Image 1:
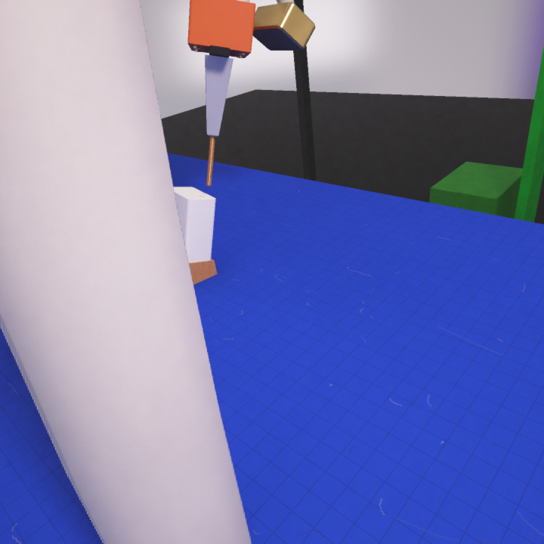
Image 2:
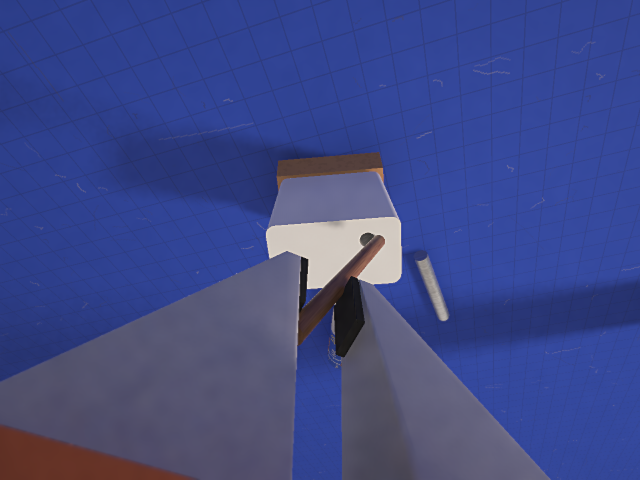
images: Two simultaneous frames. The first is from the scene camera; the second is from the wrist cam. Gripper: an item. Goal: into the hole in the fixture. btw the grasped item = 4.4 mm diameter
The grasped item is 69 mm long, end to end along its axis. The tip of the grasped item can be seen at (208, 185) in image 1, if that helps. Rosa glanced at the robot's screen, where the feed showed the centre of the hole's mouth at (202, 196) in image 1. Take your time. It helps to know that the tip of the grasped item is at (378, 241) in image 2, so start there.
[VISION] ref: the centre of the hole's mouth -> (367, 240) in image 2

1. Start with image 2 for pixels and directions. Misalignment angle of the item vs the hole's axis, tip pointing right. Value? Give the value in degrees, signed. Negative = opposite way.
17
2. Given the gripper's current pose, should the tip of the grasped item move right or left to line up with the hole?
Left
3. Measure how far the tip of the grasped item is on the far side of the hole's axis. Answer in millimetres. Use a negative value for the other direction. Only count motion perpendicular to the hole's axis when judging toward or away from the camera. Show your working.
Image 2: tip at (378, 241), hole at (367, 240)
Image 1: tip at (208, 185), hole at (202, 196)
Let g be the gap along the axis, d the offset away from image 2's camera, and s the offset to the right in image 2
s ≈ 3.6 mm
In image 2 it looks 1.1 mm out along the axis: 0.44 g + 0.9 d - 0.02 s = 1.1
In image 1 it looks 9.4 mm out along the axis: 0.98 g - 0.14 d - 0.17 s = 9.4
Solving: g = 9.7 mm, d = -3.5 mm
Final answer: -3.5
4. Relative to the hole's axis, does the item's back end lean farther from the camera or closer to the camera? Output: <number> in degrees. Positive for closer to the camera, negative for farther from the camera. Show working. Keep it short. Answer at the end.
Tip at (378, 241)
50 mm back along its center line: (327, 297)
If it were straight, that would be at (406, 339)
The difference has a component of 48.1 px closer to the camera
At about 3.71 px/mm, that's 48.1 / 3.71 = 13.0 mm
Its back end leans asin(13.0 / 50) = 15° that way, so its tip points farther from the camera
Final answer: 15
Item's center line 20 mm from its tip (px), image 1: (210, 162)
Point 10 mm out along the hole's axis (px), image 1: (202, 184)
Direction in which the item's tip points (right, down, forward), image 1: [-0.08, 1.00, -0.03]
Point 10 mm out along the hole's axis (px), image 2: (370, 253)
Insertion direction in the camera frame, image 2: [0.01, -0.43, 0.90]
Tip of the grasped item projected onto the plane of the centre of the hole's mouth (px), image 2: (375, 229)
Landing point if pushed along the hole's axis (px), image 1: (207, 196)
